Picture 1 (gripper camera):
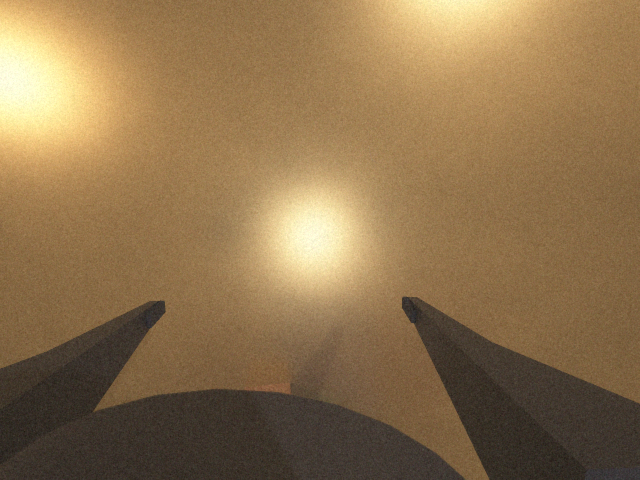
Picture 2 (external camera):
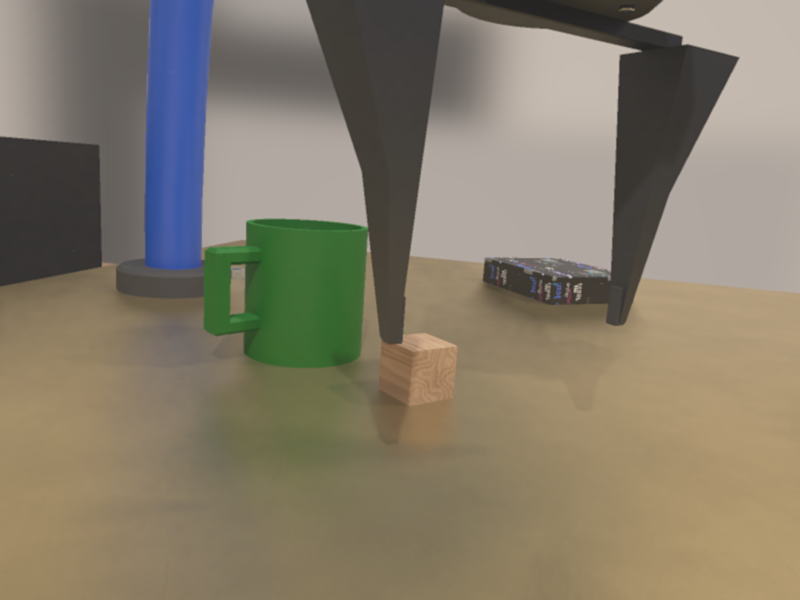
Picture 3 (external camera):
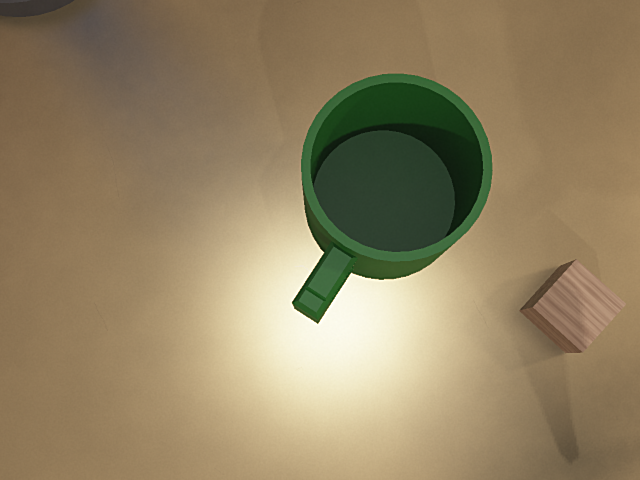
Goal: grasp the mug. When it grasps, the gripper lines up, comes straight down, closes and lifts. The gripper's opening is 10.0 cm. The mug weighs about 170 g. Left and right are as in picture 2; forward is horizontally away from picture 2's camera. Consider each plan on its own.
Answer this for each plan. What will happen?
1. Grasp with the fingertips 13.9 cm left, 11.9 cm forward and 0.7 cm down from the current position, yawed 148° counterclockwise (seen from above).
A finger hits the mug on the way in.
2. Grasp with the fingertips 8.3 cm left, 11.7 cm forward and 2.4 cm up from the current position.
The fingers miss it, and close on air.
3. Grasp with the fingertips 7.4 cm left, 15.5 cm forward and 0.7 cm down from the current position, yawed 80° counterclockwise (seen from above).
It slips out as the fingers close.
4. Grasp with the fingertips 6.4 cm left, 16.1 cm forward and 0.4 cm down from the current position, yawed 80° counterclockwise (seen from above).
A finger catches its edge, and pushes it aside.
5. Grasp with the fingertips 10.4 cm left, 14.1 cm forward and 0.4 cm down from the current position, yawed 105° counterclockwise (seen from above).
It's held firmly, and lifts cleanly.
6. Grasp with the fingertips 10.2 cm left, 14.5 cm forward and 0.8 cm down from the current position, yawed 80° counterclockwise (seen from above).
It's held firmly, and lifts cleanly.
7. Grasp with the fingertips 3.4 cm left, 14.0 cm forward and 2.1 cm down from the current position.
A finger hits the mug on the way in.
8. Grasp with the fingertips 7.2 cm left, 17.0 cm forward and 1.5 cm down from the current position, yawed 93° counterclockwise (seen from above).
It slips out as the fingers close.
